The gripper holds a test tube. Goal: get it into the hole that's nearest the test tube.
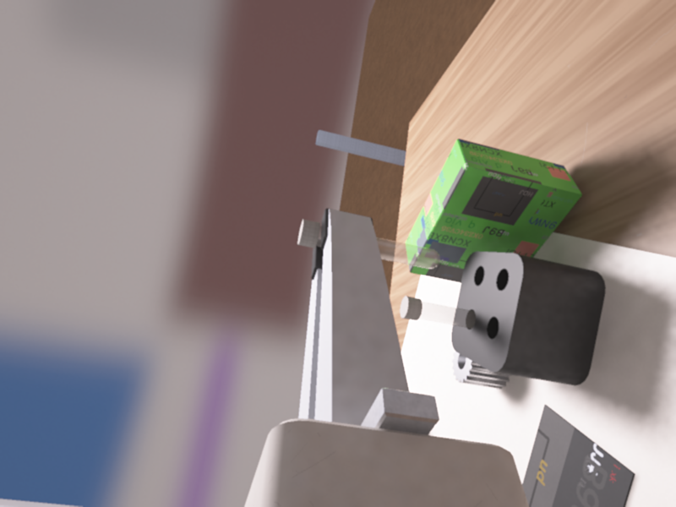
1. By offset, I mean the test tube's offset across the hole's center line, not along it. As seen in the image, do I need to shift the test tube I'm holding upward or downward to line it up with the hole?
downward
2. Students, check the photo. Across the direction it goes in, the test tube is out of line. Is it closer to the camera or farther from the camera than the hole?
Farther
